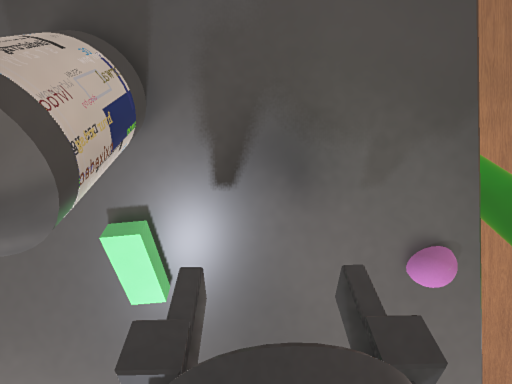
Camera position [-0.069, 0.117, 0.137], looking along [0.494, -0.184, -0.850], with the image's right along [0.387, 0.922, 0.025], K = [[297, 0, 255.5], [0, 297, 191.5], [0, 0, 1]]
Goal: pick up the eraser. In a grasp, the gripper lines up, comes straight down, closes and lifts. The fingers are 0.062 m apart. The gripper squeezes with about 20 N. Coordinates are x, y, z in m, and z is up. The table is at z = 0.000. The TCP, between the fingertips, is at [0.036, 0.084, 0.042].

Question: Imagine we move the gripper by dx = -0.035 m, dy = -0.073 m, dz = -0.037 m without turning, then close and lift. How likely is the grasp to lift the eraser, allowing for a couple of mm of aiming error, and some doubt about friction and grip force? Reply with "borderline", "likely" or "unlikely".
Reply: likely
